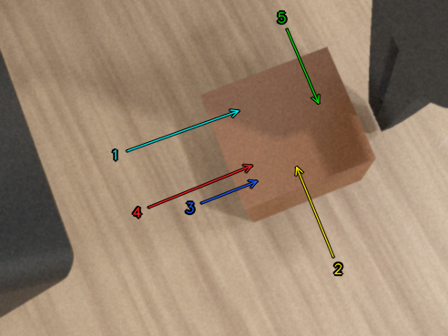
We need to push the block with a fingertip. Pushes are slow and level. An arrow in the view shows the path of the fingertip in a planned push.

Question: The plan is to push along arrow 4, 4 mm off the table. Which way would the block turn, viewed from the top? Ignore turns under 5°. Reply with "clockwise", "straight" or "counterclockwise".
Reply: straight

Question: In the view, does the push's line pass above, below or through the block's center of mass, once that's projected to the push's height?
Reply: Through it

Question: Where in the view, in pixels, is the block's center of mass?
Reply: (287, 141)

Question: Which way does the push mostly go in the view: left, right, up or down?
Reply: right

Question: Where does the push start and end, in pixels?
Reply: From (148, 207) to (251, 165)
